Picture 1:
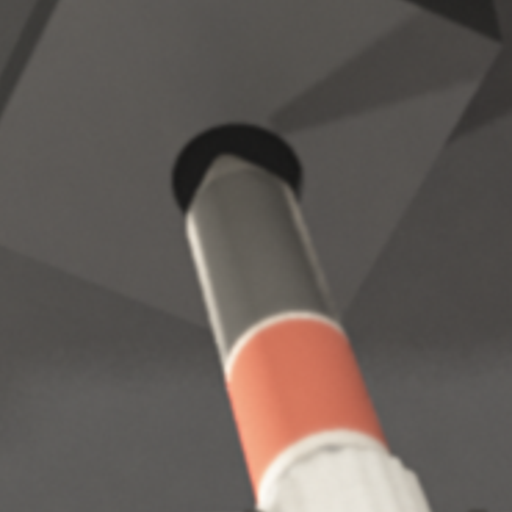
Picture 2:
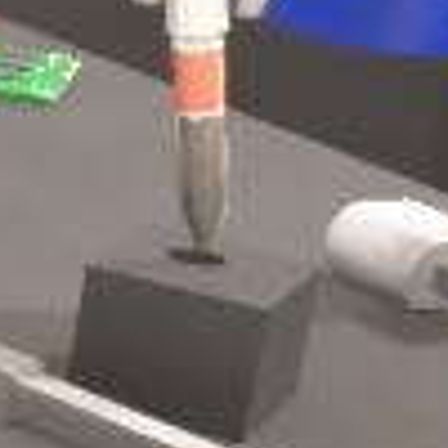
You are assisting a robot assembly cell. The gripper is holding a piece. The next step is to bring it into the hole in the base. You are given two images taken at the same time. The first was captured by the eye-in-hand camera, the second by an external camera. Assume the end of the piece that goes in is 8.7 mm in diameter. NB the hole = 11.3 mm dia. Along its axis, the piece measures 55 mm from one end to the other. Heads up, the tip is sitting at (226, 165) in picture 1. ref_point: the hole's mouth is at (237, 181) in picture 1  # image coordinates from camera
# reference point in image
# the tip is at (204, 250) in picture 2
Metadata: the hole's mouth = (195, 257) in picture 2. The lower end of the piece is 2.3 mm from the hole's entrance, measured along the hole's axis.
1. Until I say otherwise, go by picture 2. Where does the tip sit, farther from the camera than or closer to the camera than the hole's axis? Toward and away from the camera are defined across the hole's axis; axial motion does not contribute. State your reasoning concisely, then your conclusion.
Picture 2: tip at (204, 250), hole at (195, 257)
Picture 1: tip at (226, 165), hole at (237, 181)
Let g be the gap along the axis, d the offset away from picture 2's camera, and s the offset to the right in picture 2
s ≈ 1.4 mm
In picture 2 it looks 1.4 mm out along the axis: 0.96 g + 0.28 d = 1.4
In picture 1 it looks -1.2 mm out along the axis: 0.52 g + 0.85 d - 0.11 s = -1.2
Solving: g = 2.2 mm, d = -2.6 mm
=> Closer
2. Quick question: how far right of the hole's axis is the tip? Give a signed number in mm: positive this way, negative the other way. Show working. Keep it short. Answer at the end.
Tip at (204, 250), hole at (195, 257)
Gap along the axis ≈ 2.3 mm
Pushed straight in, it lands at (202, 262)
Its miss has a component of 7.7 px right
Scale that way ≈ 5.45 px/mm
Offset = 7.7 / 5.45 = 1.4 mm
=> 1.4
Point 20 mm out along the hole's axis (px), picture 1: (227, 324)
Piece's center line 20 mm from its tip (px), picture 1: (270, 307)
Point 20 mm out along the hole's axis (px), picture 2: (214, 155)
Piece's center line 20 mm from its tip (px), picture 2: (201, 147)
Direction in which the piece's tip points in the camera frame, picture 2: [0.11, 0.94, 0.33]
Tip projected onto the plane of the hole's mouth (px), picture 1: (227, 151)
